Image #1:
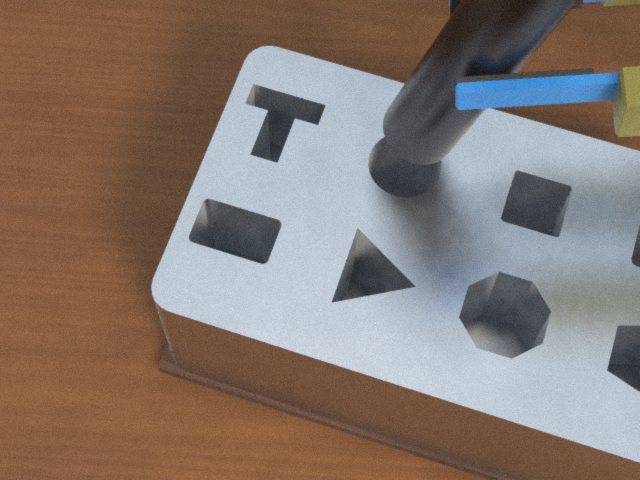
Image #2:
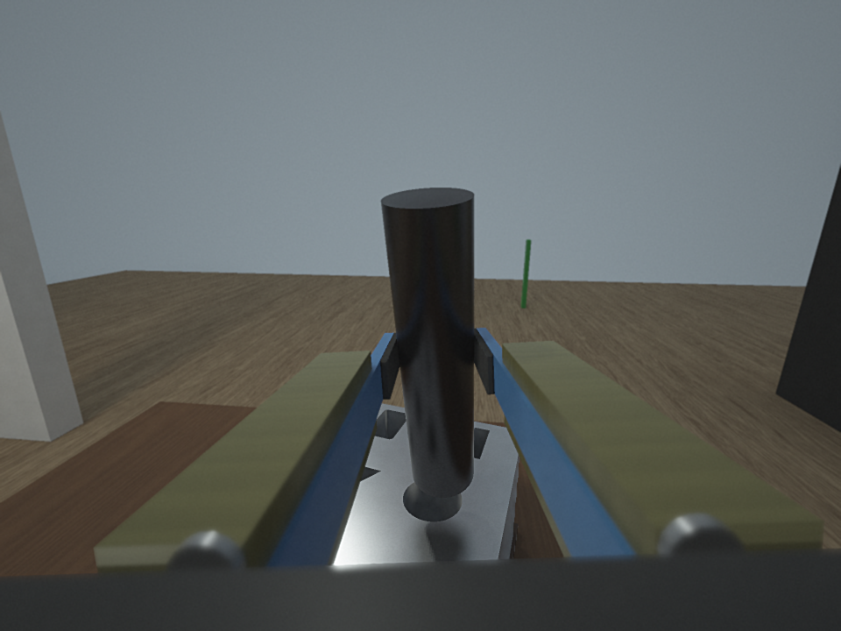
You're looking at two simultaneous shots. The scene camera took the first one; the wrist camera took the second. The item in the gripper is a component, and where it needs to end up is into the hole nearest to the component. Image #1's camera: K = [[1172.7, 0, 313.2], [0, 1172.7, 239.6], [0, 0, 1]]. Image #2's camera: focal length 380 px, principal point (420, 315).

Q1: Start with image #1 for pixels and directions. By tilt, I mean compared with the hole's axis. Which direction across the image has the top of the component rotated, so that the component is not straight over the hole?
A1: Right
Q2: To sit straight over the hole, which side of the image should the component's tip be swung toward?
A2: Right
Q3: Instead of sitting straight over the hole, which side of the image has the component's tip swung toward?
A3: Left
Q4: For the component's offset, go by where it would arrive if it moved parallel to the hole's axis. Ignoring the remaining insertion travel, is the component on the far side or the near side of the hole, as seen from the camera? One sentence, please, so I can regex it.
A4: It is on the far side.
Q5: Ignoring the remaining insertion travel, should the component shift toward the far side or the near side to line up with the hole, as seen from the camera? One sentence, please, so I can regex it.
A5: It should shift toward the near side.
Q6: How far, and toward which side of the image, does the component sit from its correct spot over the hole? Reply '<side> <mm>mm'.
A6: right 3.0mm
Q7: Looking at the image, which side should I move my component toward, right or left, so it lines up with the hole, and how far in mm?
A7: Left, 3.0 mm
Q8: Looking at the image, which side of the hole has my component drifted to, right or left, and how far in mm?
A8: Right, 3.0 mm
